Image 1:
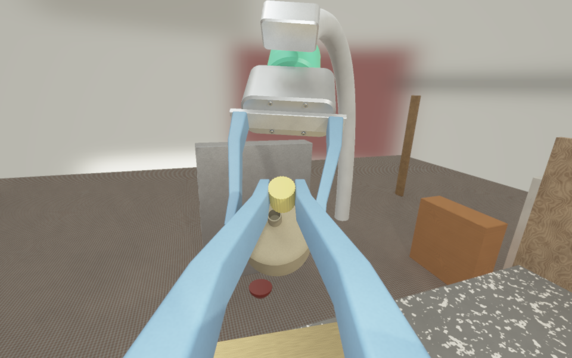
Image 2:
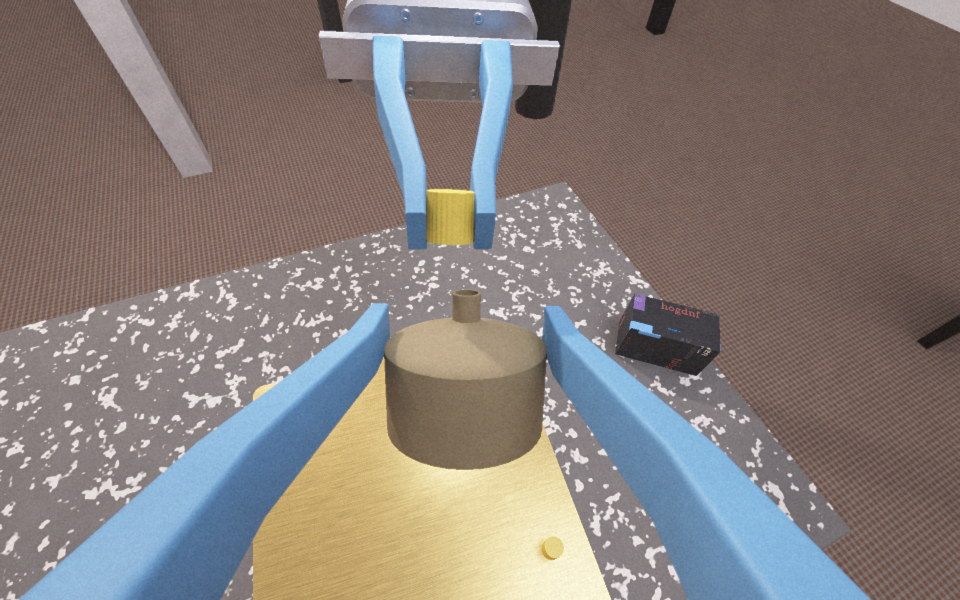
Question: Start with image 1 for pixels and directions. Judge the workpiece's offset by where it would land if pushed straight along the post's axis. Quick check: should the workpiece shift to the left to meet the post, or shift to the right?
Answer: It should shift to the left.

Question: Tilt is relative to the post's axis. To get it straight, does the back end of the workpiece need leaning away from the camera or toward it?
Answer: Toward the camera

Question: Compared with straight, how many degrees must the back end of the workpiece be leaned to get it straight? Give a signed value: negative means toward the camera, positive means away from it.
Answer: -3°
